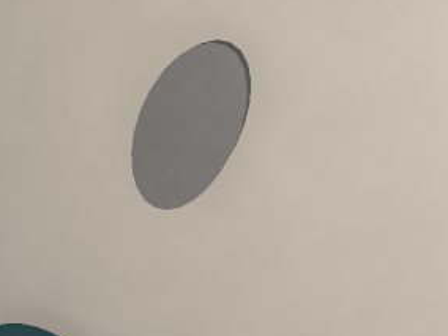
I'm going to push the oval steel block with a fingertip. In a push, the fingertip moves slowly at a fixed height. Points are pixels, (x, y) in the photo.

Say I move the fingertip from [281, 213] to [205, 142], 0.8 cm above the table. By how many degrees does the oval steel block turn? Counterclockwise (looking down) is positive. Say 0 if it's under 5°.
0
